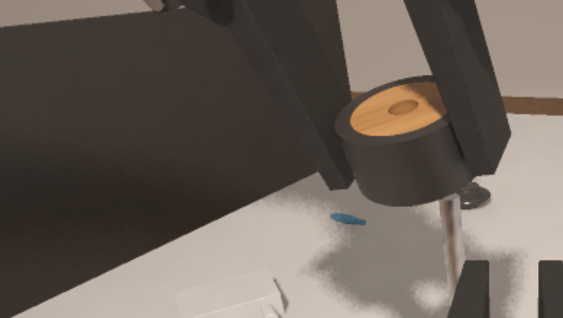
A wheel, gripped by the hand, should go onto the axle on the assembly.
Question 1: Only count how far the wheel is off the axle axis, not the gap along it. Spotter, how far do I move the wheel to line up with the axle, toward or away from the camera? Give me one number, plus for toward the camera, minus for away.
-2.7 mm
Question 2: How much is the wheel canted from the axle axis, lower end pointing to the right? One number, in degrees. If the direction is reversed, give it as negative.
9
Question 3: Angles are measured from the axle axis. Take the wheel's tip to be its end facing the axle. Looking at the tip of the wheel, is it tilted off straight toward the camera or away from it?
Away
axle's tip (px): (448, 196)
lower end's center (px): (423, 169)
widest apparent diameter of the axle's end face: 21 px
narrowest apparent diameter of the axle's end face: 7 px
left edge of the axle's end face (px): (438, 197)
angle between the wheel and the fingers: 6°
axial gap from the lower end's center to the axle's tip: 9.9 mm
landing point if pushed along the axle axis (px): (426, 202)
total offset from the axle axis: 7.0 mm
